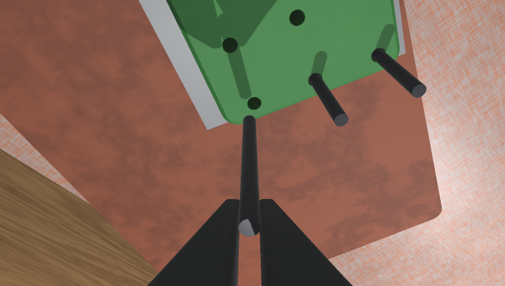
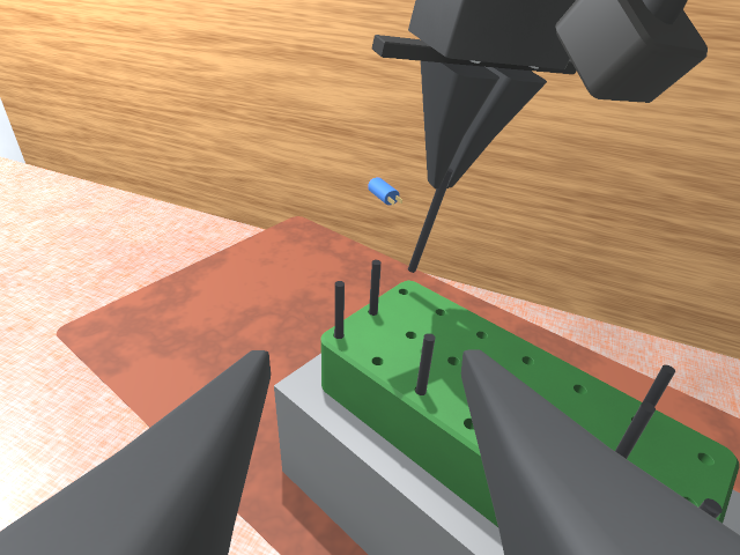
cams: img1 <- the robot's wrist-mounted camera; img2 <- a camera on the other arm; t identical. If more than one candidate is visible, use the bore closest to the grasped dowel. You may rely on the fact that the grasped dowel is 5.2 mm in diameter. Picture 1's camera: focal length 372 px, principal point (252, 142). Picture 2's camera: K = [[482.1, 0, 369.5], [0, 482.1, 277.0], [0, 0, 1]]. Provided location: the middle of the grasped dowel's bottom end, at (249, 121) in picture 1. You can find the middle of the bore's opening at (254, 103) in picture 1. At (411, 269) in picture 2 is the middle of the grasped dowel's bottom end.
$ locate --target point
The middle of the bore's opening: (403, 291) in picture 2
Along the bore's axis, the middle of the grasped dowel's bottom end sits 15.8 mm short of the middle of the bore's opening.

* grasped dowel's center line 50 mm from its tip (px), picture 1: (249, 185)
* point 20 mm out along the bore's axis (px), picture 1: (260, 126)
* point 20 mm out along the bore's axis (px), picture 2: (406, 265)
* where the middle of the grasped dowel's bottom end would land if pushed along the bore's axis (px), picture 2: (409, 290)
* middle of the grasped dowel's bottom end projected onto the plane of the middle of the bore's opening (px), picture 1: (245, 103)

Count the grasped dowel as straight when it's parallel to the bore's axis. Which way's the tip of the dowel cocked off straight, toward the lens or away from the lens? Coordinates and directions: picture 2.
Away

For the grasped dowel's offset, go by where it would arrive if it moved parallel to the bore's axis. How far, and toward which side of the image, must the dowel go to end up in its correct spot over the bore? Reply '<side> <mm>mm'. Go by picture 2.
left 4mm

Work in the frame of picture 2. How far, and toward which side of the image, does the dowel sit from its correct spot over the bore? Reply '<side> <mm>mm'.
right 4mm

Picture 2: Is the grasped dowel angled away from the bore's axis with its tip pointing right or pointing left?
left

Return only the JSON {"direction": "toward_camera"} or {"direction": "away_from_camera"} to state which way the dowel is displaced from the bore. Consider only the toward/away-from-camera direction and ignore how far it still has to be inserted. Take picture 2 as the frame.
{"direction": "away_from_camera"}

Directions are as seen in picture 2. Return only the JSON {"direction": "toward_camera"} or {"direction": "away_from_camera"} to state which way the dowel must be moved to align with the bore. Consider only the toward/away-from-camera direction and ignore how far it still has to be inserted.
{"direction": "toward_camera"}
